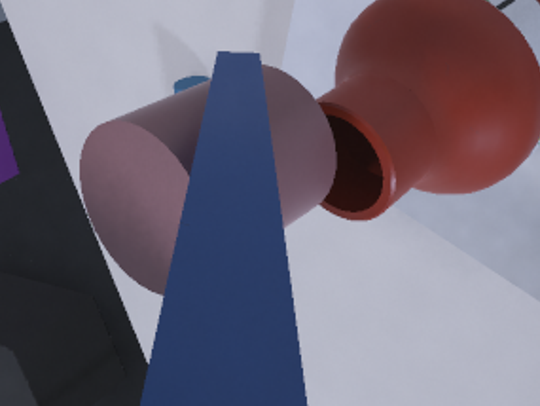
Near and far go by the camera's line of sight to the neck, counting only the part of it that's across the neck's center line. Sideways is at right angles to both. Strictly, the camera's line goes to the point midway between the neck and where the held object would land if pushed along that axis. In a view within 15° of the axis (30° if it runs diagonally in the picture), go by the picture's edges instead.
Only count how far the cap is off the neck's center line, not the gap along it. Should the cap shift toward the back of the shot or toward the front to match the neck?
Toward the front
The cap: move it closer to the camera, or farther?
Closer
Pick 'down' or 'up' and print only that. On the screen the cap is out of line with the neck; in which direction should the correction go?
down
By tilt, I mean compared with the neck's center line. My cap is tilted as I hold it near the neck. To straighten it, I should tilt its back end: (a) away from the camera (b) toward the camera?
a
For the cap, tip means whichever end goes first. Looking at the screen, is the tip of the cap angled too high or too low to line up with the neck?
Too low
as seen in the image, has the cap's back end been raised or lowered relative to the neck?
it's been raised.
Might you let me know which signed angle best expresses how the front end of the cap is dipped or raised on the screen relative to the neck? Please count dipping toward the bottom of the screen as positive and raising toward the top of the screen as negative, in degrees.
+3°
